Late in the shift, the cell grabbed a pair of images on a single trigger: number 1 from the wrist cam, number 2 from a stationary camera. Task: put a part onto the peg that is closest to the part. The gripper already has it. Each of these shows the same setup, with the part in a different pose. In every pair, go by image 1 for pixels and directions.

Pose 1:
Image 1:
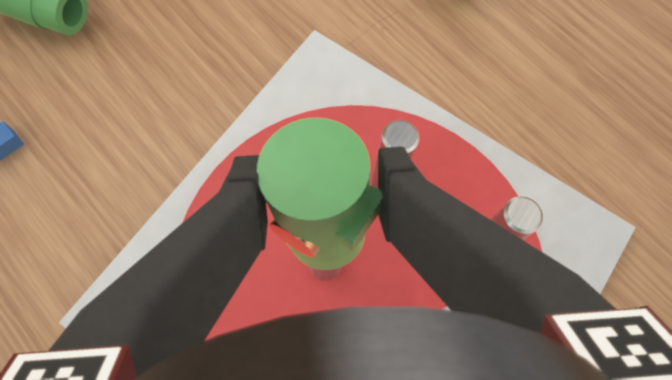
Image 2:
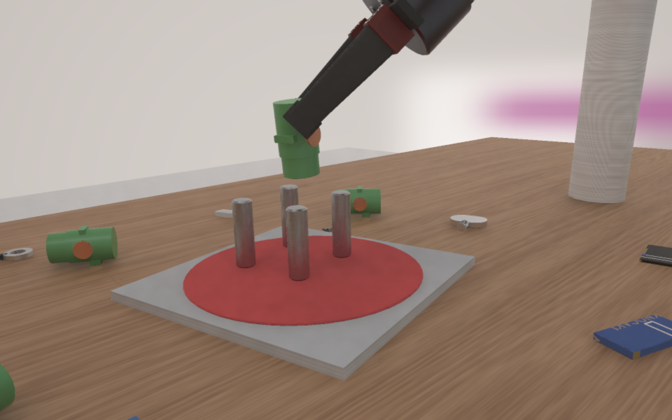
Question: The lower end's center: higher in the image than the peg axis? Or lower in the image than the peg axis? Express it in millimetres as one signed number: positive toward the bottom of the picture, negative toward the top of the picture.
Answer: 5.2

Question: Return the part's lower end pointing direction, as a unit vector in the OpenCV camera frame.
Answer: [0.05, 0.40, 0.92]

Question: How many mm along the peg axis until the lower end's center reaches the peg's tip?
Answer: 26.1 mm

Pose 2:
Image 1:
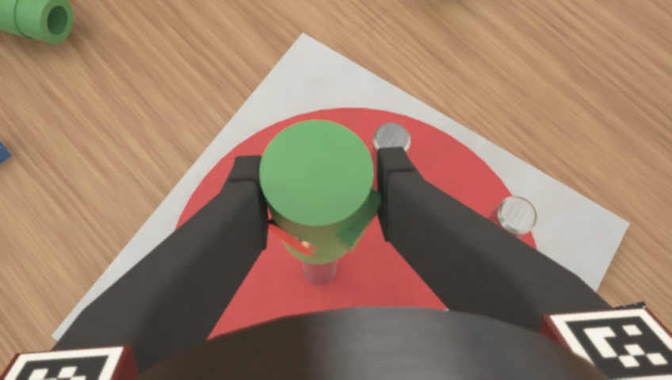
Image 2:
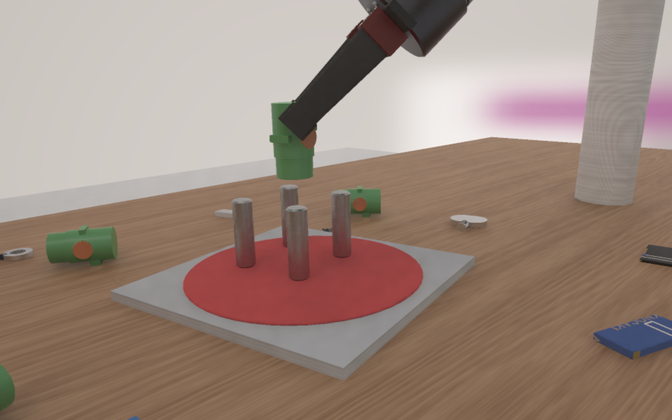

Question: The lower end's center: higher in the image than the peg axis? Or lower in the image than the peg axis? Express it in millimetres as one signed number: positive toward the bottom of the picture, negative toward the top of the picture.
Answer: 0.0

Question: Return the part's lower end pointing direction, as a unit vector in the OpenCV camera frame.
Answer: [-0.02, 0.34, 0.94]

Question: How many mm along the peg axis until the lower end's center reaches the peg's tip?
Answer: 24.5 mm

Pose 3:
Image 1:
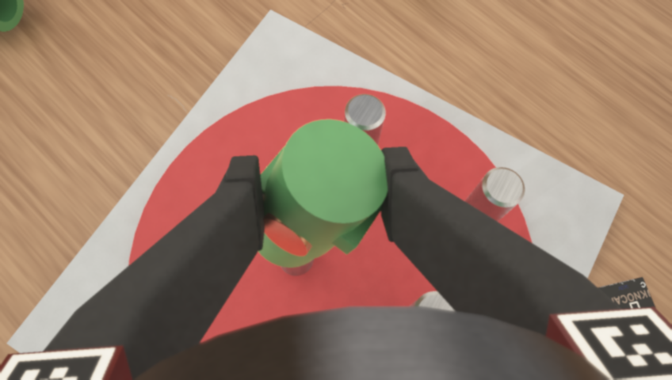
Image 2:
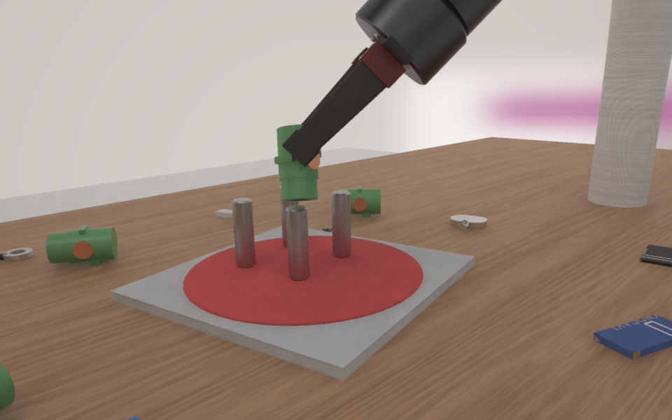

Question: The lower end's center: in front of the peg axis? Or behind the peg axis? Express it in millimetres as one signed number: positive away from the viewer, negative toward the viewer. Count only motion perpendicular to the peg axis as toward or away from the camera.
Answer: -3.0

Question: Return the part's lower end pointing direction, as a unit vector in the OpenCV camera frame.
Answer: [-0.32, 0.36, 0.88]

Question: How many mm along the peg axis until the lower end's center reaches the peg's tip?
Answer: 5.9 mm

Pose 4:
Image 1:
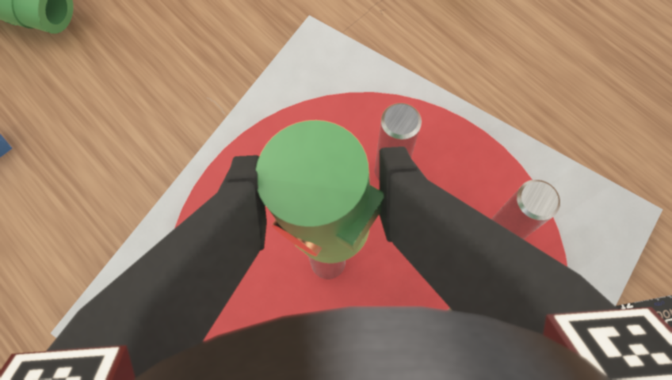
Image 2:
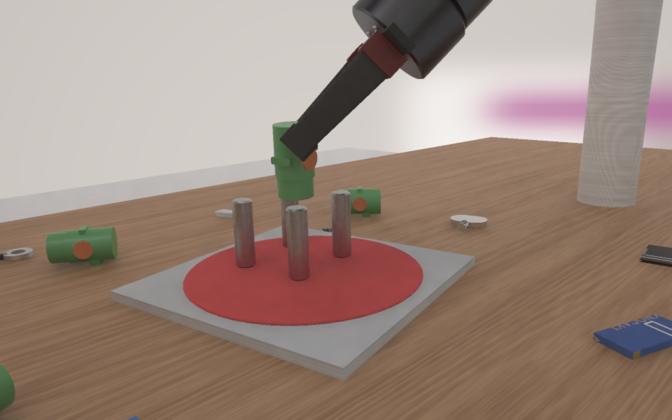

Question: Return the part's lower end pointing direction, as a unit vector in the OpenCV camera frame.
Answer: [0.09, 0.33, 0.94]

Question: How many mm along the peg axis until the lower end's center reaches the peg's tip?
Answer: 8.7 mm
